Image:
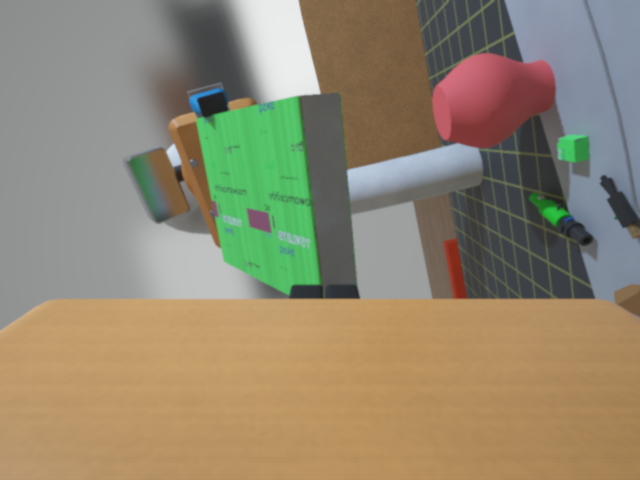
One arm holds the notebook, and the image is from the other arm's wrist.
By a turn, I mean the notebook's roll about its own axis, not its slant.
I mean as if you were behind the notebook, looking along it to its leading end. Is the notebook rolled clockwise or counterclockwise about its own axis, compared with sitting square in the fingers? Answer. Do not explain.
Counterclockwise

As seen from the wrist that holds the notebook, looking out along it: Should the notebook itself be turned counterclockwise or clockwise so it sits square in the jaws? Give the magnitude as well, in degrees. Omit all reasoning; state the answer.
Clockwise, 10.6°
